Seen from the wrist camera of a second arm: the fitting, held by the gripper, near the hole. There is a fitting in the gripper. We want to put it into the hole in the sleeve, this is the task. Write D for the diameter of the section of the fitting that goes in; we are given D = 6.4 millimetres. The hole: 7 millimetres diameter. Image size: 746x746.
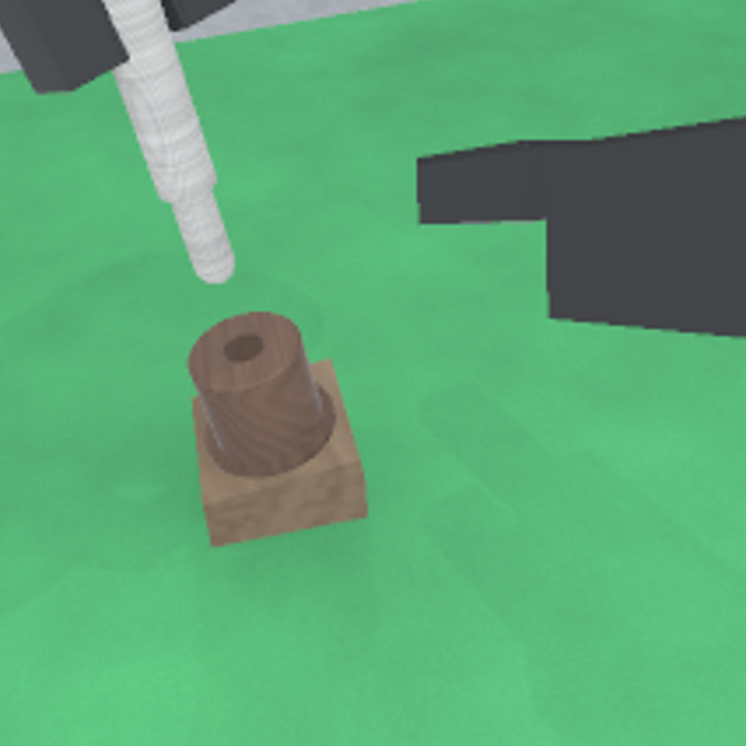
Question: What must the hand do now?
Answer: It's lined up and straight, so push it straight in.
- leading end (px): [218, 275]
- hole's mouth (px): [243, 348]
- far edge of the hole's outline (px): [239, 335]
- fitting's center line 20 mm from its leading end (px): [180, 166]
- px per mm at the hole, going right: 6.1
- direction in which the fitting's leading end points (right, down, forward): [0.18, 0.78, 0.60]
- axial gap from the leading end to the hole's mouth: 15.3 mm
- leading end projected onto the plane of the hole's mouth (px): [243, 348]
